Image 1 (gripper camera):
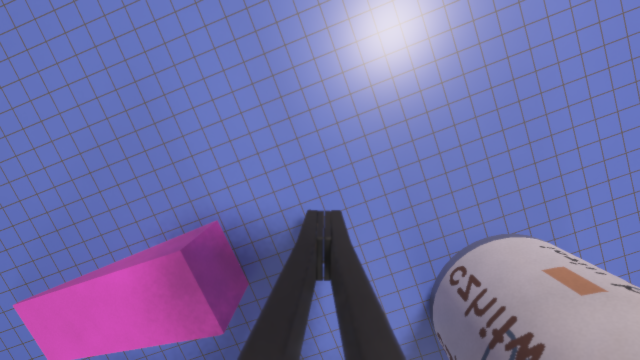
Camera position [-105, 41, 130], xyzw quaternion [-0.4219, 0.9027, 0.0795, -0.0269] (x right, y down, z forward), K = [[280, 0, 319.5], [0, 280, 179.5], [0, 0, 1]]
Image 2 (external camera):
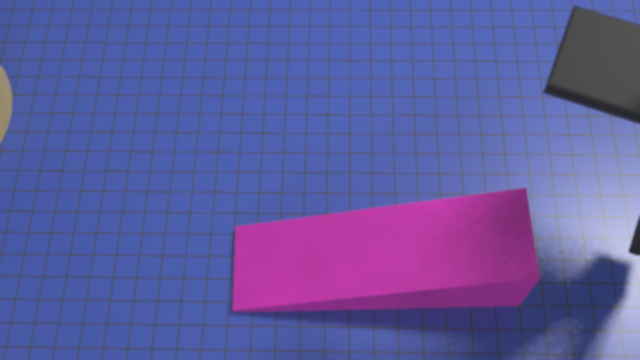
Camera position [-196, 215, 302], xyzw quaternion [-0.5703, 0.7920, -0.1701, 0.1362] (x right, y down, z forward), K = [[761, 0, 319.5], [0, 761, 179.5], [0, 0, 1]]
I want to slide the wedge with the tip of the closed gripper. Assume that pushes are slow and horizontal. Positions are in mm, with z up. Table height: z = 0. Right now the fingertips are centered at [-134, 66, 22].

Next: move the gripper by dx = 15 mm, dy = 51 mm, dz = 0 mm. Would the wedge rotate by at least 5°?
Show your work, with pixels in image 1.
The push goes from [323, 229] to [206, 277].
In image 1, it goes mostly left.
The center of mass is at [145, 295]. Projected to the push's height, it's at [130, 308].
The push's line passes through the center of mass.
Pushing left, through the center of mass, slides it with almost no turn.
Answer: No.

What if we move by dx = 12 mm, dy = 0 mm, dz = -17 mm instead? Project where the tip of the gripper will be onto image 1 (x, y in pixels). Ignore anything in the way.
[307, 197]
